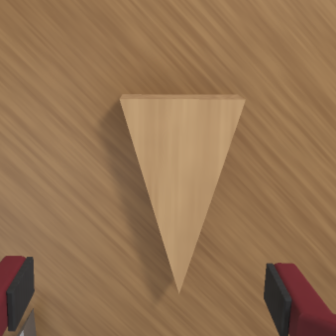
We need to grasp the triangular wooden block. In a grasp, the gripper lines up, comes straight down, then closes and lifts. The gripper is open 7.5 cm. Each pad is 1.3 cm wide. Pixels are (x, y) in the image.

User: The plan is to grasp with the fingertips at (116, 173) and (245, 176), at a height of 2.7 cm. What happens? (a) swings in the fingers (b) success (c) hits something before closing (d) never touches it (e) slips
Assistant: d
